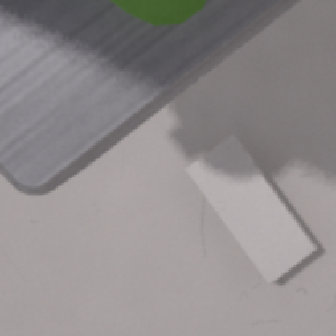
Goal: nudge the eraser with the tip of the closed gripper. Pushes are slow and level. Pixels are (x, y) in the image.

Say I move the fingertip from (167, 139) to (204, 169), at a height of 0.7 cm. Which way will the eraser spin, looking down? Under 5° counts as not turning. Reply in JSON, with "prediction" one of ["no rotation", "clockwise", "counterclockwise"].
{"prediction": "no rotation"}
